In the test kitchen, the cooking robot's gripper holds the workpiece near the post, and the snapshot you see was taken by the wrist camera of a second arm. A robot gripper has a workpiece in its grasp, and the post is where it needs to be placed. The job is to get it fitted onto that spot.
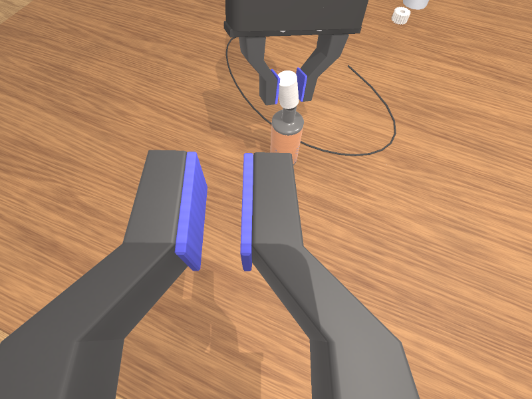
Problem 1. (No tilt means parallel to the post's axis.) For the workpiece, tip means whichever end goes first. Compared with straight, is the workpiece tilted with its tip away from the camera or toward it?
It's tilted with its tip away from the camera.
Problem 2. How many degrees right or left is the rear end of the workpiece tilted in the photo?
10° left.
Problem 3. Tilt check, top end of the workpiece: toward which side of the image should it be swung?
Right
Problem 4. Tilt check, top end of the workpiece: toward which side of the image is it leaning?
Left
